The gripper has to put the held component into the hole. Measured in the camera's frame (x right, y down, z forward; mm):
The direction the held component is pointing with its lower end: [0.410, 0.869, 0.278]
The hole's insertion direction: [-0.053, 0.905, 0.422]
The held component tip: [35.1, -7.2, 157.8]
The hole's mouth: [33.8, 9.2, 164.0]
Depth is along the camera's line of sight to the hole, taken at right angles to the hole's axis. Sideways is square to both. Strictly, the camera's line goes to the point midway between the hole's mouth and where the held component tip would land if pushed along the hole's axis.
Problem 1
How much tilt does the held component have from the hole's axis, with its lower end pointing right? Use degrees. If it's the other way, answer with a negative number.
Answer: 28.1
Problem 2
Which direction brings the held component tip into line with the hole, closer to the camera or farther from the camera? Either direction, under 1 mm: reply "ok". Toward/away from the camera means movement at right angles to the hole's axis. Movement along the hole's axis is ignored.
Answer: Closer
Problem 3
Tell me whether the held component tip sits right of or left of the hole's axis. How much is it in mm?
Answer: 0 mm
